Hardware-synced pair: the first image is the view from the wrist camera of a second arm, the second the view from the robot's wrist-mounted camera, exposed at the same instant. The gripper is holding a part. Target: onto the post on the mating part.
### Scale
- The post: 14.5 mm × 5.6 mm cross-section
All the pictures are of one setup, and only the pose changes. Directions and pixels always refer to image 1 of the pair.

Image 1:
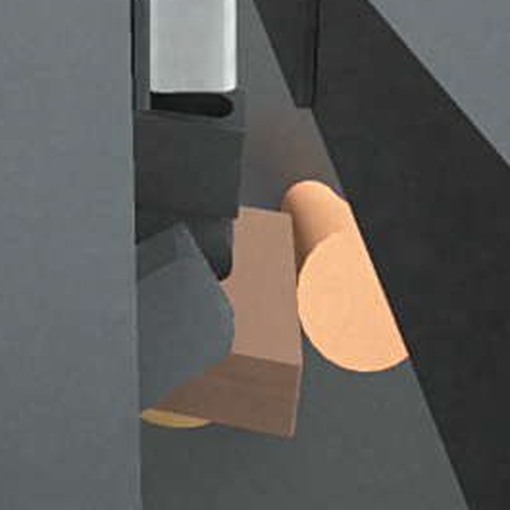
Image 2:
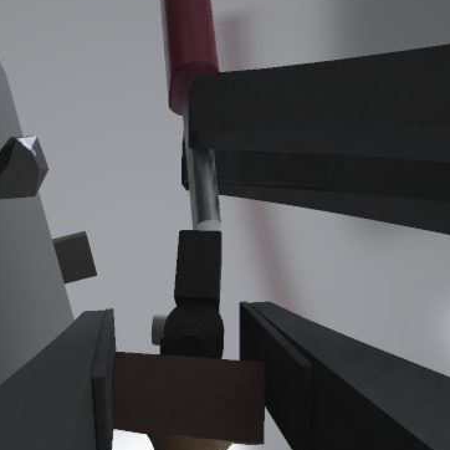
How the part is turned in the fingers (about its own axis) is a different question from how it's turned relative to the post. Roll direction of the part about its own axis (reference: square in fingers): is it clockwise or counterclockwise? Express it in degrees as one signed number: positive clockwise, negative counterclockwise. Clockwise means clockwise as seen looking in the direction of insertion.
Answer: -9
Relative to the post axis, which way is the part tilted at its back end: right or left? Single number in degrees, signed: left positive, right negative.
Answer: 3
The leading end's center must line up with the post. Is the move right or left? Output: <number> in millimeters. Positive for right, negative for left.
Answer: 1
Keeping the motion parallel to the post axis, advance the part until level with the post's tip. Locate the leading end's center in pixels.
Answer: (186, 77)

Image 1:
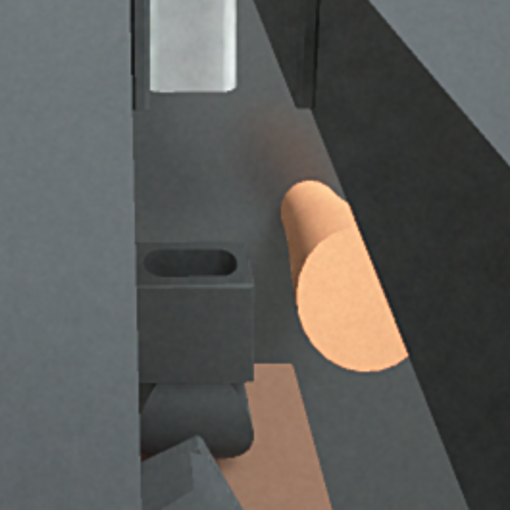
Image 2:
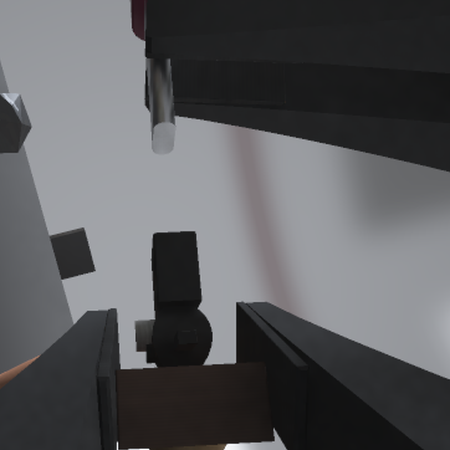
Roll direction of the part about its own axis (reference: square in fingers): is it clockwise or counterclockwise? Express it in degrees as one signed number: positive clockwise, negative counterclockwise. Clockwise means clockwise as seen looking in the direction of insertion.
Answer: 0
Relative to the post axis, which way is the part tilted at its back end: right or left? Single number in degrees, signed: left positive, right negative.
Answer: 0
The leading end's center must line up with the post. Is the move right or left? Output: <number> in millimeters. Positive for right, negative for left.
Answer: 0
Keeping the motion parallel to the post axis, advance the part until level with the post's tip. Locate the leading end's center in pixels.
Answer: (189, 82)

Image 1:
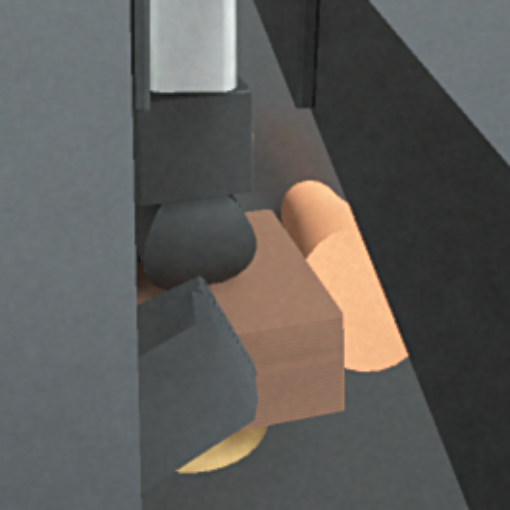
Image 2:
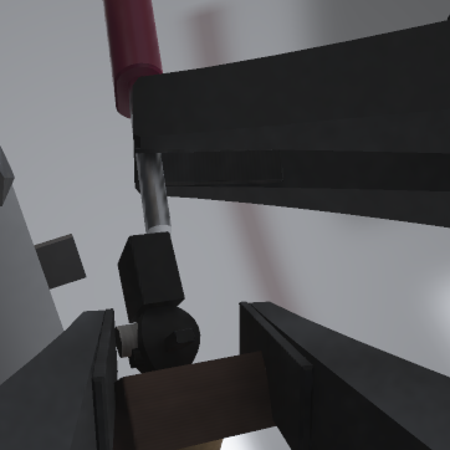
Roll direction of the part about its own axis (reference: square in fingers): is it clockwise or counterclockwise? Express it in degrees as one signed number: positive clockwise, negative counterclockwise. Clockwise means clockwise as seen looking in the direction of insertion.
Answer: 11
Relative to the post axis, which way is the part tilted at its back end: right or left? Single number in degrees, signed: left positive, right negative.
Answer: -1
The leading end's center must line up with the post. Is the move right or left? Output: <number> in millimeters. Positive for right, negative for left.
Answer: 0
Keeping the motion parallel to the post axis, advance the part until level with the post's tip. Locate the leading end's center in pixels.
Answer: (186, 68)

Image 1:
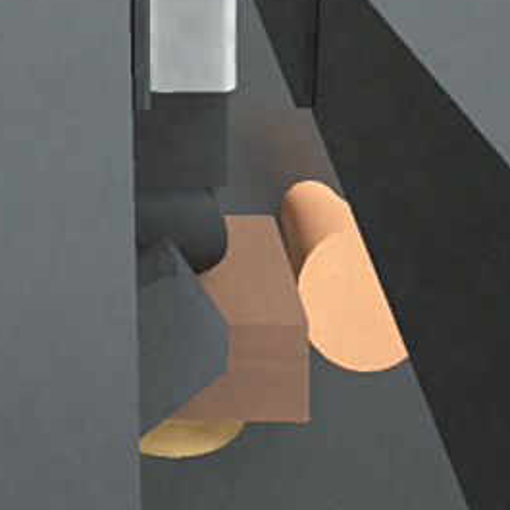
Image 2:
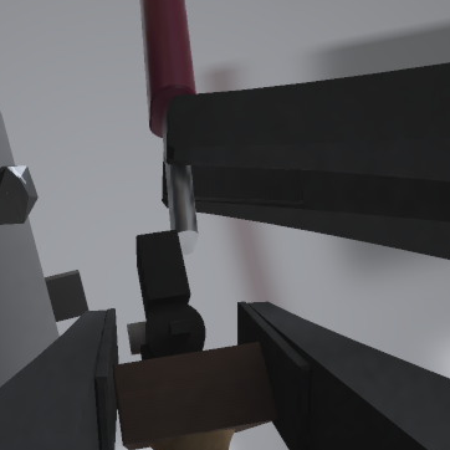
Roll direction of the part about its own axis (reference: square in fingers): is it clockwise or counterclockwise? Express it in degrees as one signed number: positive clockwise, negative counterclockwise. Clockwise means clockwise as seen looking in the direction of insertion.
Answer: 0
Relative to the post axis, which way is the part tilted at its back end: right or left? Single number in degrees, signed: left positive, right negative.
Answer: 0
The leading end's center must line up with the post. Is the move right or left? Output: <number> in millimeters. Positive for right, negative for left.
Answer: 3
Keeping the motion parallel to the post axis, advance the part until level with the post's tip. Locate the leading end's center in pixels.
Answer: (168, 59)

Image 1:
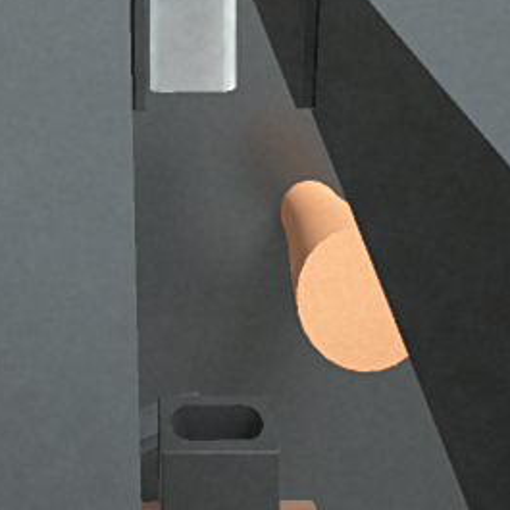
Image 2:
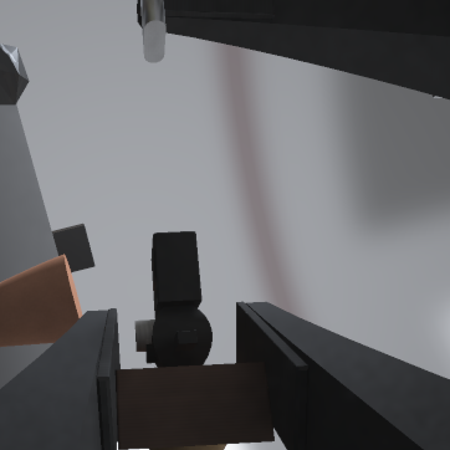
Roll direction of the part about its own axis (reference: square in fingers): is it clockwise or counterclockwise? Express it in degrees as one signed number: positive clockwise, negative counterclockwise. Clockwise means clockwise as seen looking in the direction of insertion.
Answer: 0
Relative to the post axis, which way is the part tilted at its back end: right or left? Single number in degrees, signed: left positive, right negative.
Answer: 0
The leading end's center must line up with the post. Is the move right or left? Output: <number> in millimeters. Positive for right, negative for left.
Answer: -4
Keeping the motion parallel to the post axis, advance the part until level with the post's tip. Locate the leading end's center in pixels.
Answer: (217, 84)

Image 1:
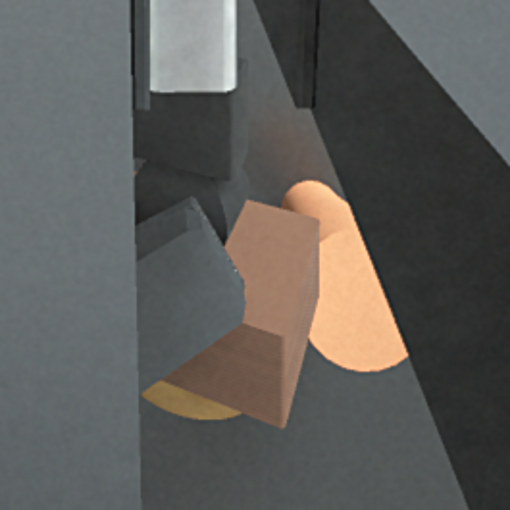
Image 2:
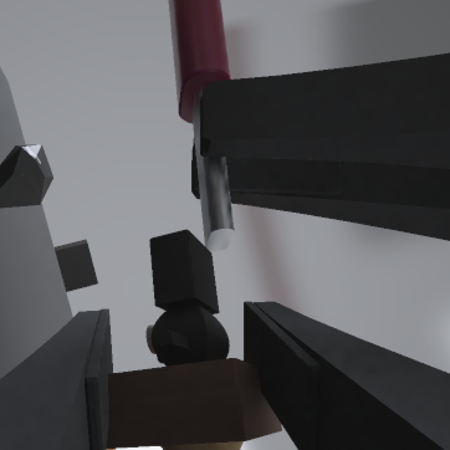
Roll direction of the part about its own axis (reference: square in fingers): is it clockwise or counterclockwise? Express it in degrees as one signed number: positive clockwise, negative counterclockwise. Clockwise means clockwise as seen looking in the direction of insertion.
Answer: -25
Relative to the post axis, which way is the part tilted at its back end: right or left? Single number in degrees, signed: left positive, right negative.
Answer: 0
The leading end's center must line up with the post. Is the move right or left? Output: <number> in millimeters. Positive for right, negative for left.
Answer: 1
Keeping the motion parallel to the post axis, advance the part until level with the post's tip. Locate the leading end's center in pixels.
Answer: (186, 56)
